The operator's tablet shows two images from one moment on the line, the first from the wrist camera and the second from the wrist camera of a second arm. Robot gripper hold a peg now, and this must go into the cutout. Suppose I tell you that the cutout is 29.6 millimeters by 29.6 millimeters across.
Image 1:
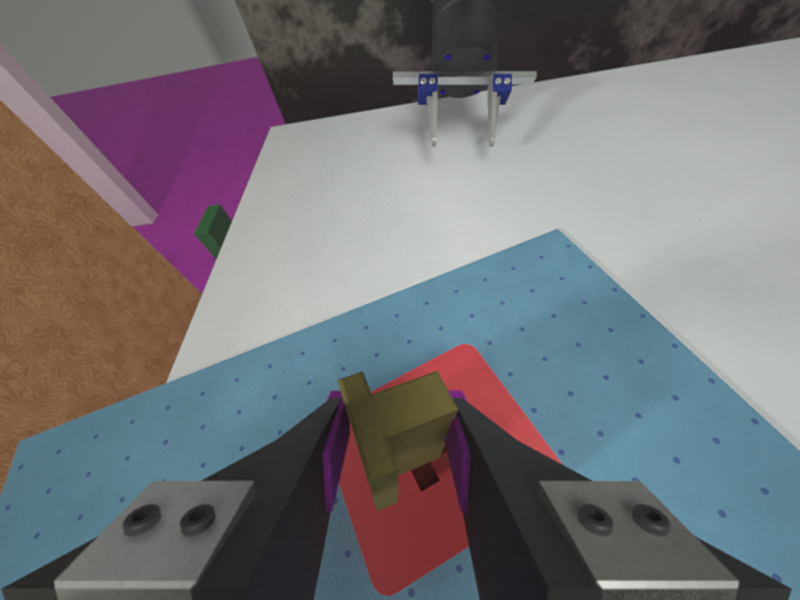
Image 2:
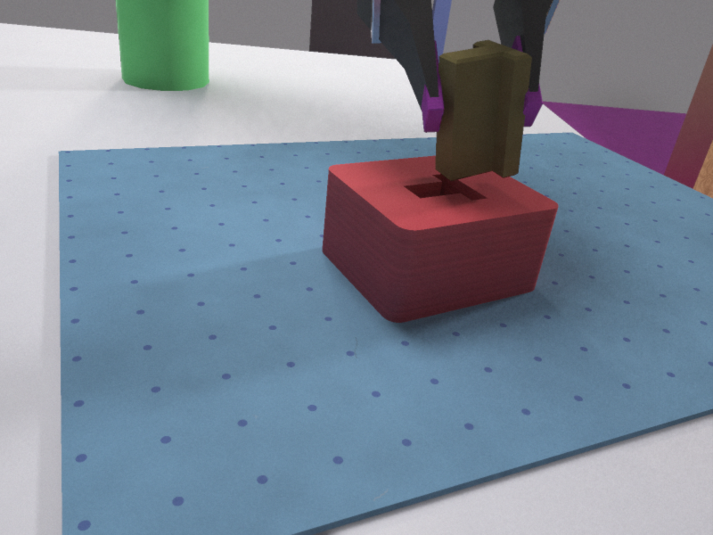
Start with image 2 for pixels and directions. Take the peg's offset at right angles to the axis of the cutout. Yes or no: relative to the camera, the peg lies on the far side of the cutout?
Yes
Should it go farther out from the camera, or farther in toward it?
Farther in toward the camera, 11.2 mm.
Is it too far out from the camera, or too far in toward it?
Too far out from the camera, 11.2 mm.
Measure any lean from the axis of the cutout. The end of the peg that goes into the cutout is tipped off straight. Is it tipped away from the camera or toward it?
away
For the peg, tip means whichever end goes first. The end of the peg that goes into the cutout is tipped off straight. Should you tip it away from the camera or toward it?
toward
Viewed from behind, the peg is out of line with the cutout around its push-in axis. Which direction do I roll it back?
Counterclockwise
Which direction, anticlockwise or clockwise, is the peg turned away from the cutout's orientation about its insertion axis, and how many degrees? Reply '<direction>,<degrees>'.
clockwise,4
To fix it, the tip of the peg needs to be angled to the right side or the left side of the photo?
It needs to be angled to the left side.
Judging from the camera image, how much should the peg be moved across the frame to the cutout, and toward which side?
11.8 mm toward the left
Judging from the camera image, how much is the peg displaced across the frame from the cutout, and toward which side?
11.8 mm toward the right
